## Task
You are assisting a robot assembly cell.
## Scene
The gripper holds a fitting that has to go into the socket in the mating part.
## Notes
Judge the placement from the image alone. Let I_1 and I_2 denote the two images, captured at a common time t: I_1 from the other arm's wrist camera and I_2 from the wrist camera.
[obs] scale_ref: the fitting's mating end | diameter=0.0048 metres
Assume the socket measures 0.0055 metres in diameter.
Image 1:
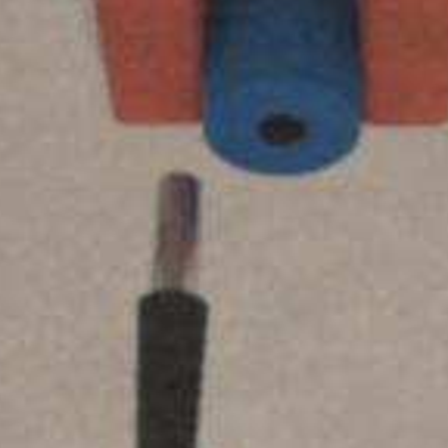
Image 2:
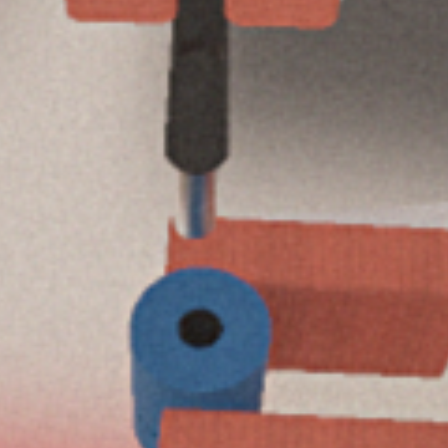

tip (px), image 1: (179, 184)
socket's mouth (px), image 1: (281, 130)
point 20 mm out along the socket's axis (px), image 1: (281, 297)
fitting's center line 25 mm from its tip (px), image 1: (168, 402)
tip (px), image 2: (194, 222)
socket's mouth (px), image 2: (199, 328)
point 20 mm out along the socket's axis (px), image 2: (203, 236)
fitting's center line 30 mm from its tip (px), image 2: (199, 52)
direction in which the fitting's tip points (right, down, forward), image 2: [0.01, 0.40, 0.92]
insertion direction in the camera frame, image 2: [0.01, 0.38, 0.92]
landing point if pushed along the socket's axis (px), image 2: (193, 250)
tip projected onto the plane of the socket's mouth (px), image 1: (181, 135)
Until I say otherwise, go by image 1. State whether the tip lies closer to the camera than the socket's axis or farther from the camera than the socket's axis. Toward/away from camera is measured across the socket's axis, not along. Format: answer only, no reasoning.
farther
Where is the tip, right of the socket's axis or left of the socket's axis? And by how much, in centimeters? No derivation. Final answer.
left, 1.05 cm
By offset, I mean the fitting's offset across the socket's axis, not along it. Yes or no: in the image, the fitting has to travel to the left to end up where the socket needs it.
No
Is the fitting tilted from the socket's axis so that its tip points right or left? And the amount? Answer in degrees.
right, 1.1 degrees
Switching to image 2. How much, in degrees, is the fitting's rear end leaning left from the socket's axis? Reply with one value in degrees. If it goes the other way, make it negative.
0.0
